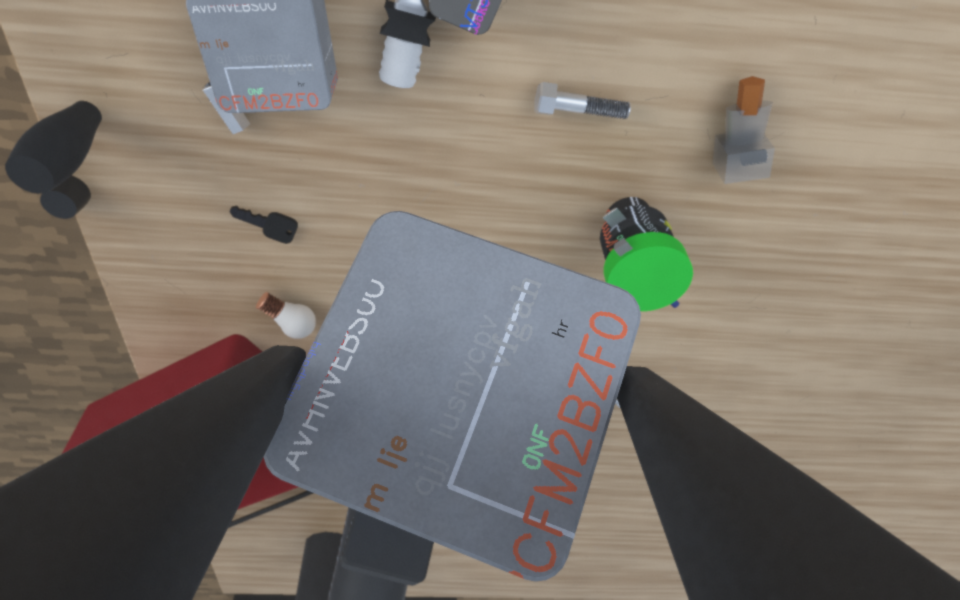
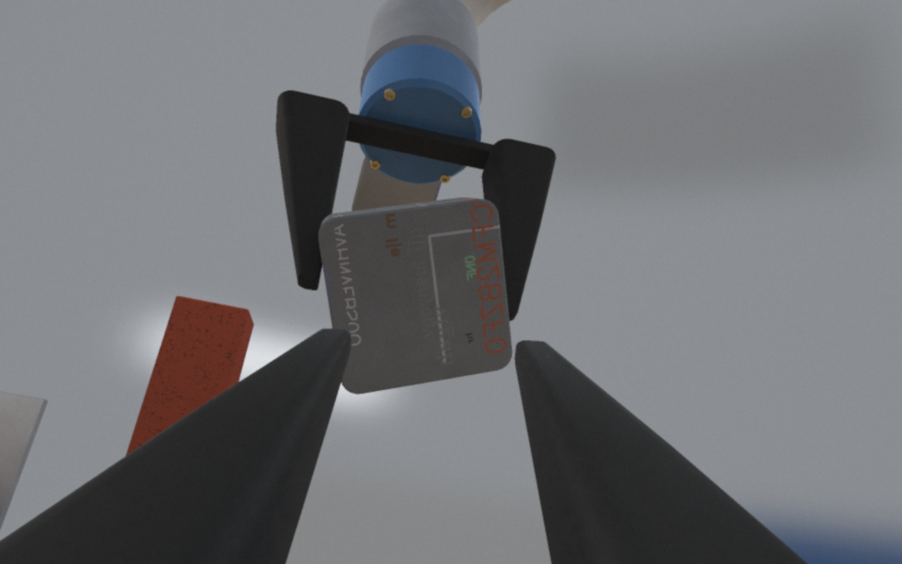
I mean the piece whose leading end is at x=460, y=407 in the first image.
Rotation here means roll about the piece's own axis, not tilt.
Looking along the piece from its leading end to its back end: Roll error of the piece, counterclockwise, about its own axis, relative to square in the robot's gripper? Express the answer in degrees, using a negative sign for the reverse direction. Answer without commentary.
18

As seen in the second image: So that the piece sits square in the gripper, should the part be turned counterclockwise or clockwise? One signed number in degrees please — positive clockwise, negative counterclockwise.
18

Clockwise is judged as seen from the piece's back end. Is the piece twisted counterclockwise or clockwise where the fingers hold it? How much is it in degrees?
clockwise, 18°
